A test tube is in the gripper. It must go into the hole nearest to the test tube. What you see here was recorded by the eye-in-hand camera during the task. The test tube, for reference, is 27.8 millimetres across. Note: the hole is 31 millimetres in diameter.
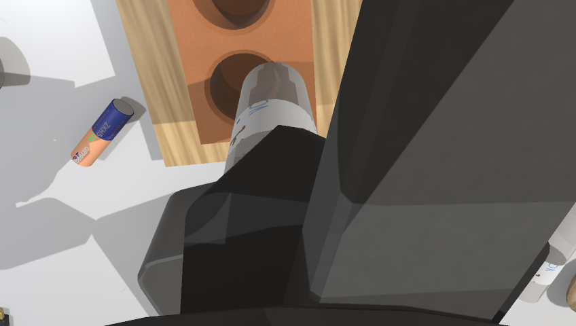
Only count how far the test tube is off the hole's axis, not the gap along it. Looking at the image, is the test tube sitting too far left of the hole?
No
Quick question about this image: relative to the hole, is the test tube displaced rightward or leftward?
It's displaced rightward.
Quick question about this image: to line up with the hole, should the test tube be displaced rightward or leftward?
It should be displaced leftward.
